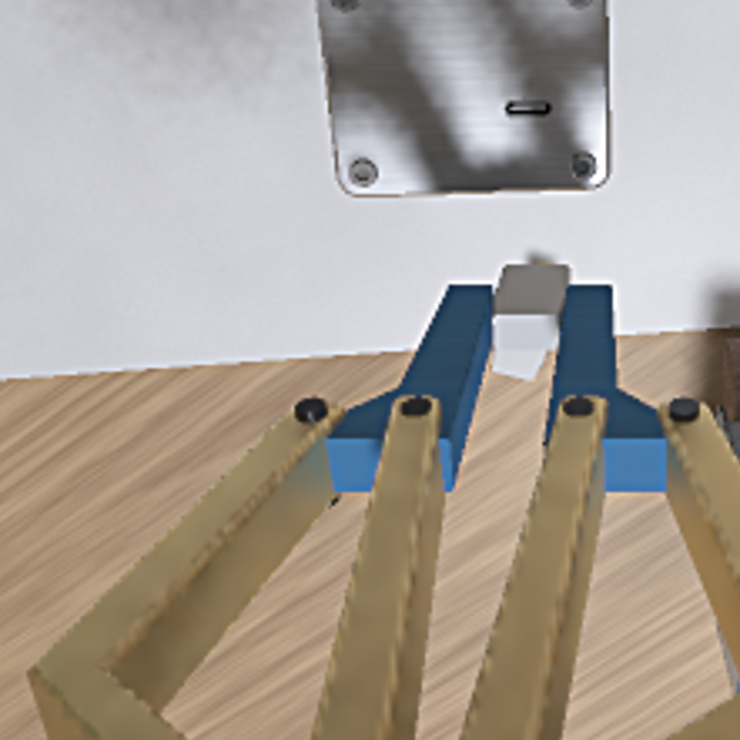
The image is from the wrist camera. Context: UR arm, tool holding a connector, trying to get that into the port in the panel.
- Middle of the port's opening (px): [527, 108]
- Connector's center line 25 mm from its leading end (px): [528, 321]
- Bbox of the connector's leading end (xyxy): [520, 263, 561, 274]
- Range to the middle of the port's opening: 21.4 cm

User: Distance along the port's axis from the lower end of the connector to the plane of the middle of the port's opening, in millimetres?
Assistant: Hard to tell from nearly end-on: probably 0 to 20 mm. A look from the side would help.
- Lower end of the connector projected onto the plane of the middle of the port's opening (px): [540, 264]

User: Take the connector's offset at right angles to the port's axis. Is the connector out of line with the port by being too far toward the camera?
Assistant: No

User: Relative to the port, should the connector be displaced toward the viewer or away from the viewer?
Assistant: Toward the viewer

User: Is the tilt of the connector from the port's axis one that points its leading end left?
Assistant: No

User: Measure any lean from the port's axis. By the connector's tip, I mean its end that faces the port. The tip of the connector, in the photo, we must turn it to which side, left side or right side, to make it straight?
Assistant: left

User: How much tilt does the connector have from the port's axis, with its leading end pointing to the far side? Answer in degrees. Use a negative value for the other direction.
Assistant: 0
